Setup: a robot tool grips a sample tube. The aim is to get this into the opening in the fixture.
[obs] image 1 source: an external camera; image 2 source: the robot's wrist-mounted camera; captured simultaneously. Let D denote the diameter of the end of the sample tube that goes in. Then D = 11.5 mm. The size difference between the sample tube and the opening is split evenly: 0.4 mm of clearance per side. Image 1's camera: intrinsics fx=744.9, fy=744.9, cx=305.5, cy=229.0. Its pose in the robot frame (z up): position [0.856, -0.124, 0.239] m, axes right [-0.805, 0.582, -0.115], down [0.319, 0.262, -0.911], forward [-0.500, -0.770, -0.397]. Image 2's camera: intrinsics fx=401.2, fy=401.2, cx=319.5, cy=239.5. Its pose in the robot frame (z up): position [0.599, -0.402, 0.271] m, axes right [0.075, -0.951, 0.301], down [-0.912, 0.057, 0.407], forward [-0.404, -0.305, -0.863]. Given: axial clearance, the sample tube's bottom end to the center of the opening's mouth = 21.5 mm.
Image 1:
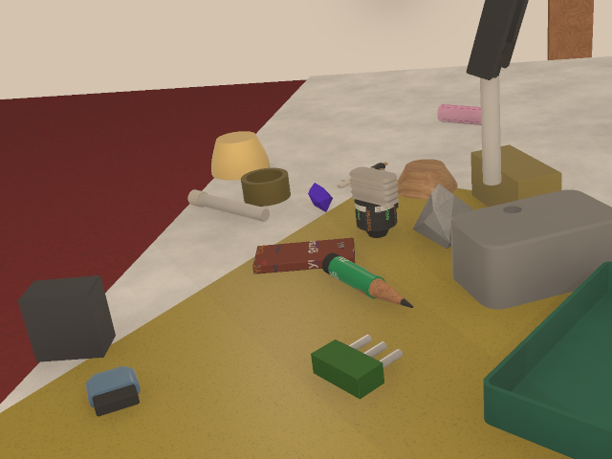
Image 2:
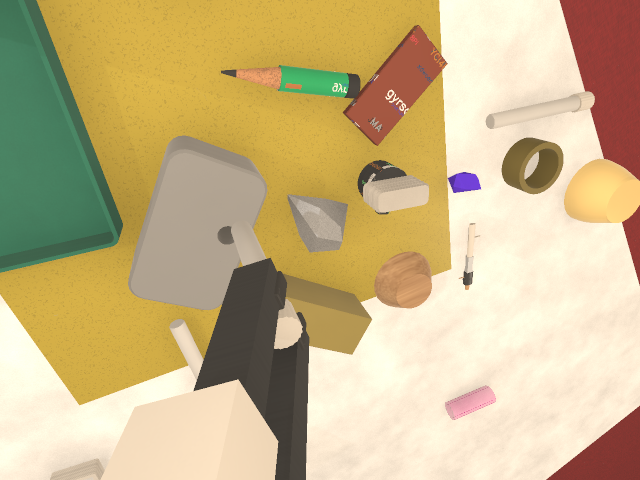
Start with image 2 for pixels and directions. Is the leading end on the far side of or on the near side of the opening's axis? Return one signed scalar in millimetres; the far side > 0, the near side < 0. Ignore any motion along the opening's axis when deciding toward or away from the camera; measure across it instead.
-11.0
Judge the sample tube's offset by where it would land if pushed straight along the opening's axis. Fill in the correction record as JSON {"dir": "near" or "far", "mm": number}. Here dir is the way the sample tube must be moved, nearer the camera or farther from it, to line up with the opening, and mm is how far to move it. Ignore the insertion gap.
{"dir": "far", "mm": 11.0}
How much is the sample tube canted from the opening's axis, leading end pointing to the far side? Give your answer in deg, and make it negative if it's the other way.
-2
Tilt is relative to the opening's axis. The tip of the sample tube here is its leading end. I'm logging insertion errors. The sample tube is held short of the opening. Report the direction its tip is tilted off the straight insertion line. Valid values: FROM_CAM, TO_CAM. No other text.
TO_CAM
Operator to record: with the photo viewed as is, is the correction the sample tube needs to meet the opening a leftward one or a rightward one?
Leftward
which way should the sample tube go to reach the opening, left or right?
left
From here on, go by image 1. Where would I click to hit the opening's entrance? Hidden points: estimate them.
(512, 209)
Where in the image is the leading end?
(492, 182)
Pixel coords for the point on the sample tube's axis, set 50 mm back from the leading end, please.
(490, 105)
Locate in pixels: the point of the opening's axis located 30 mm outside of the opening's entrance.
(512, 166)
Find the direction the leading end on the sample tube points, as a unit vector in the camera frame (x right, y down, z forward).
[0.11, 0.93, 0.36]
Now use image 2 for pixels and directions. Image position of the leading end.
(241, 229)
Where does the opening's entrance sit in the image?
(227, 235)
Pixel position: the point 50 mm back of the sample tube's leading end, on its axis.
(259, 274)
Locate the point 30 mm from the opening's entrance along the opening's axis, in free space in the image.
(233, 257)
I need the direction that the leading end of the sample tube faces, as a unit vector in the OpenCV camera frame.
[-0.33, -0.43, 0.84]
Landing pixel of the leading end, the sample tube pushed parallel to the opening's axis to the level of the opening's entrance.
(236, 215)
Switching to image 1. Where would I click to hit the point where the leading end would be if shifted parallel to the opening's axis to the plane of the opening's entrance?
(492, 213)
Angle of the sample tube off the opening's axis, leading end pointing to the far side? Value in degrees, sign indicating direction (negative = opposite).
-2
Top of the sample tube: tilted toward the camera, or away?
Away
